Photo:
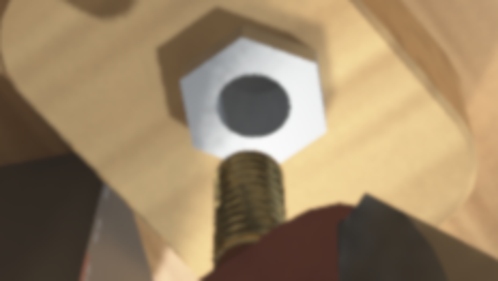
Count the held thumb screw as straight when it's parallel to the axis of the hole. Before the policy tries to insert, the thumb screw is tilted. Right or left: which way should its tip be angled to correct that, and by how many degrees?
Right, 3 degrees
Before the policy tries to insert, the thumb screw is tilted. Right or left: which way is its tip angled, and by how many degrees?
Left, 3 degrees
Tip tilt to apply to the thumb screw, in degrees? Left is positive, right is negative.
-3°
